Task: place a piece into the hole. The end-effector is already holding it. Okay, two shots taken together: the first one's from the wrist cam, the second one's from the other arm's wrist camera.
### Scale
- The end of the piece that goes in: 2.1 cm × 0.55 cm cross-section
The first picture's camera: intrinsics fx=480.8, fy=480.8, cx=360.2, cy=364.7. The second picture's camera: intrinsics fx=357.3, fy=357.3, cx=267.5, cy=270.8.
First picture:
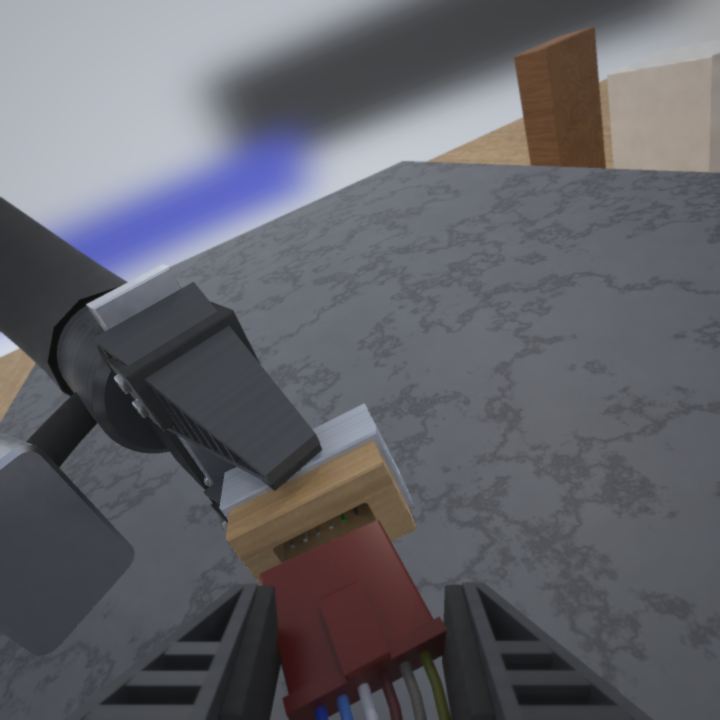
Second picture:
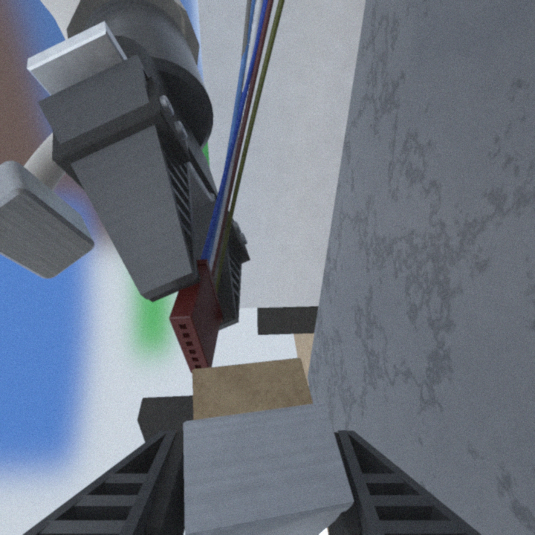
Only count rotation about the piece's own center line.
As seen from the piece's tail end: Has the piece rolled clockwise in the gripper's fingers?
No

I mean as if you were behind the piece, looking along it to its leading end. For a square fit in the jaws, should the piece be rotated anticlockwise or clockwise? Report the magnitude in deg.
Clockwise, 9°

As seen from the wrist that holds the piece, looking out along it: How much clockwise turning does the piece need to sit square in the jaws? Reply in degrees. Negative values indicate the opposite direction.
+9
